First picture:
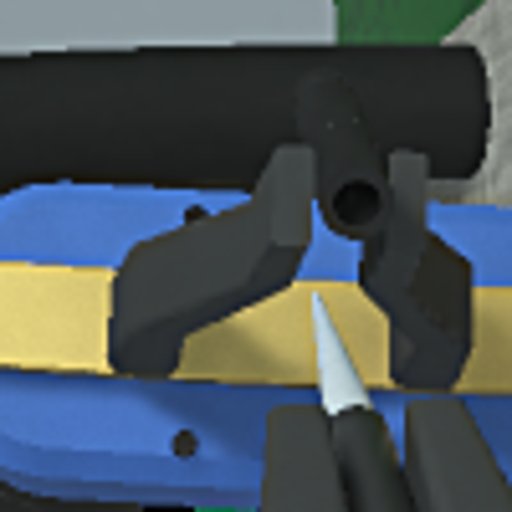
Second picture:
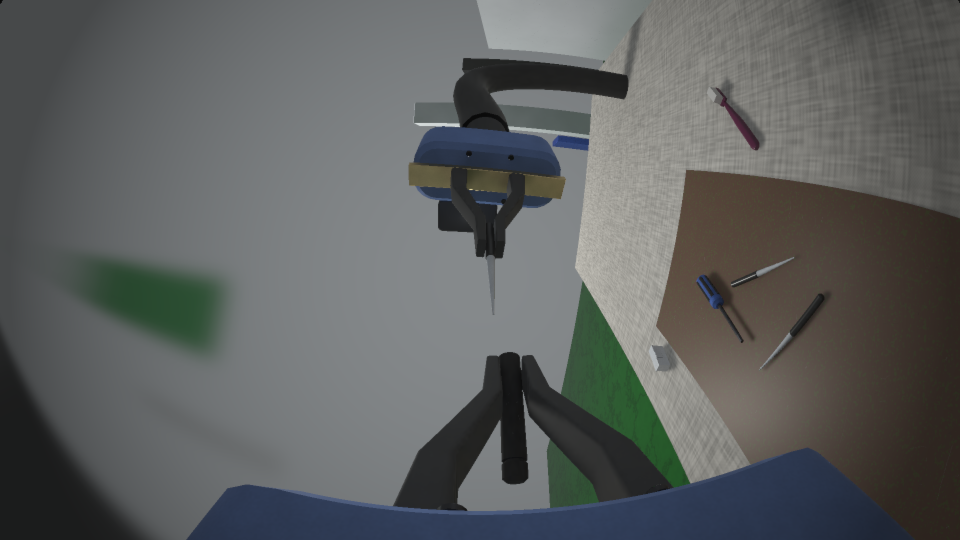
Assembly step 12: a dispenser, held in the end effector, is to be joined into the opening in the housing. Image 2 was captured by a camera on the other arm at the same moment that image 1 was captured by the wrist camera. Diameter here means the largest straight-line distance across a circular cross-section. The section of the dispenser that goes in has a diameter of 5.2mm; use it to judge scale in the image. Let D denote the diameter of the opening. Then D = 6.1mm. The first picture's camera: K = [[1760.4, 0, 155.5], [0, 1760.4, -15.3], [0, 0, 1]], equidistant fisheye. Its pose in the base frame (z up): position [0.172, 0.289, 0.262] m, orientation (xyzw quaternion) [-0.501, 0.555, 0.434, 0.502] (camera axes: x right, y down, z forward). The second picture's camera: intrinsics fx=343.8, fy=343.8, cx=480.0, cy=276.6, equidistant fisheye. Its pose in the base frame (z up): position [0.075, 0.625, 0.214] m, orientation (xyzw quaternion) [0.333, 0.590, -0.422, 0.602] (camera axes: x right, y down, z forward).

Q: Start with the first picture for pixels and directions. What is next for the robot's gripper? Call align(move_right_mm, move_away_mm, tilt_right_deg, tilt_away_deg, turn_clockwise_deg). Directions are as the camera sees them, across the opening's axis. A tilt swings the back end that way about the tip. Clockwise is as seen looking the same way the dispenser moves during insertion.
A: align(7.7, -2.3, -1, 5, 0)
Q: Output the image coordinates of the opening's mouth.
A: (357, 203)
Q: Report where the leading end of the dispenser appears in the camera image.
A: (315, 296)
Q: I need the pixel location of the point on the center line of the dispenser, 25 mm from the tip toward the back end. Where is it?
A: (334, 362)
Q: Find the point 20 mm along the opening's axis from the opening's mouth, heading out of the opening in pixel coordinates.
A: (374, 255)
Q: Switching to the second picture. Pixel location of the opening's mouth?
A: (508, 358)
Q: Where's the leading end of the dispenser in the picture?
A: (493, 314)
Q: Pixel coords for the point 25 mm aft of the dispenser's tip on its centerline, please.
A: (491, 281)
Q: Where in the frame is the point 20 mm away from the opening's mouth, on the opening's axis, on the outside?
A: (506, 323)
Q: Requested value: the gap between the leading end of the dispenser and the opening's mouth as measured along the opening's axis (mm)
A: 22
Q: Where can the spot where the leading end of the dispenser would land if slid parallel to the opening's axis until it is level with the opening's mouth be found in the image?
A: (494, 352)
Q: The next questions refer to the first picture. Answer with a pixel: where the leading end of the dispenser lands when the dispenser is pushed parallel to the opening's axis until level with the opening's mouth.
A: (302, 235)
